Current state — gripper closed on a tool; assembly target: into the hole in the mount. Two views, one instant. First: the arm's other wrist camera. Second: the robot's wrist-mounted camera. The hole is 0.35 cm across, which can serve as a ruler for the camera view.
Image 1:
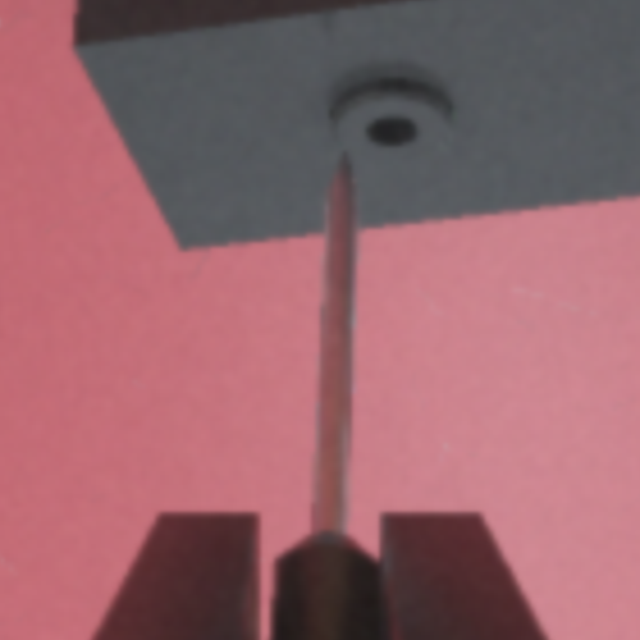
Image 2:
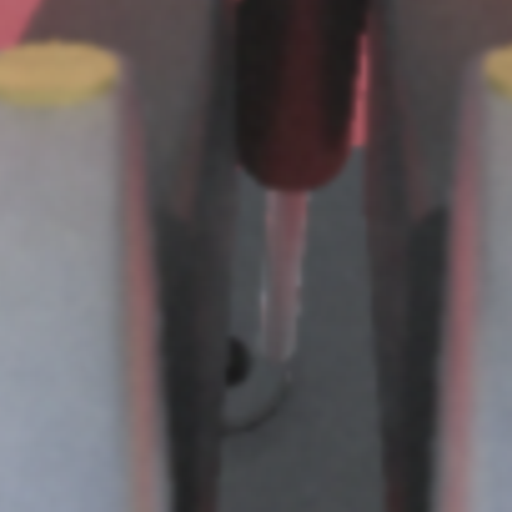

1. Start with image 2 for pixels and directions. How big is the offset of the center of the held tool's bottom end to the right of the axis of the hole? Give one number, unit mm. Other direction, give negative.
3
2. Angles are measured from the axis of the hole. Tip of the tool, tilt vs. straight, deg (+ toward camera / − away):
-2°
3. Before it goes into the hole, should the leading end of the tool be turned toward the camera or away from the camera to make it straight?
toward
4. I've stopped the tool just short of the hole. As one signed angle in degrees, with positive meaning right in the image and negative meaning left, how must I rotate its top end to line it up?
-2°
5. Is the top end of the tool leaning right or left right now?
Right
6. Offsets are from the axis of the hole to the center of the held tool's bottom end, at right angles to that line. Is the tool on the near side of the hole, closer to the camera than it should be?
Yes
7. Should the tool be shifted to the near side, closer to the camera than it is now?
No
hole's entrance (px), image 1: [392, 131]
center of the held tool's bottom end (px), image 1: [344, 153]
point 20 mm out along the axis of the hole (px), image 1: [398, 397]
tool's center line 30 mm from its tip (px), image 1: [327, 575]
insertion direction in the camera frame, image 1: [0.00, -0.85, 0.53]
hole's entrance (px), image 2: [225, 362]
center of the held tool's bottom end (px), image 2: [275, 365]
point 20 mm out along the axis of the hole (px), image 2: [217, 210]
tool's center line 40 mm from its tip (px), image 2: [300, 37]
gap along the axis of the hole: 3 mm
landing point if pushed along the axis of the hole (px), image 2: [275, 384]
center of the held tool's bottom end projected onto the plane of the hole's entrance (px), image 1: [344, 118]
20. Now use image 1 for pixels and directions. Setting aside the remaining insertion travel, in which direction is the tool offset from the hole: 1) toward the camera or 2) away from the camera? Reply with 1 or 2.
1
